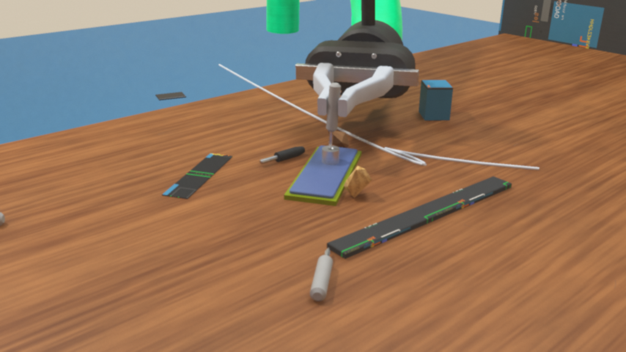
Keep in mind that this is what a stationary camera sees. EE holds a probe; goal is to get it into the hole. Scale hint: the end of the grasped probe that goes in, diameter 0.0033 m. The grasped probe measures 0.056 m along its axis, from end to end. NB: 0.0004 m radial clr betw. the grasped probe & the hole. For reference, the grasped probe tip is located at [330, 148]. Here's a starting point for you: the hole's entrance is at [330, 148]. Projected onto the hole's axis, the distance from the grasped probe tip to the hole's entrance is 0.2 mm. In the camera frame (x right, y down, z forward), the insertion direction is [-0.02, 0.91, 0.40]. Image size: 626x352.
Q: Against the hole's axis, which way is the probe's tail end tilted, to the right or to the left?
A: Right
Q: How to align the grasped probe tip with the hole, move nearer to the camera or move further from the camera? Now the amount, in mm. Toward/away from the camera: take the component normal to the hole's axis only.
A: Unclear from this view: probably between 7.0 mm nearer and 4.0 mm further. I'd look again from closer, or from another side.
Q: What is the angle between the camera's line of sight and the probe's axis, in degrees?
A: 72
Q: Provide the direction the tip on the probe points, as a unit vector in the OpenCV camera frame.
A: [-0.07, 0.93, 0.35]
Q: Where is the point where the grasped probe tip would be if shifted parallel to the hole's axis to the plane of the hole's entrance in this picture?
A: [330, 148]
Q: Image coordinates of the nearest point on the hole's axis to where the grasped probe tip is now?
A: [330, 148]
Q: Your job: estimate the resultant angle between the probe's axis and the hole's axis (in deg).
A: 4
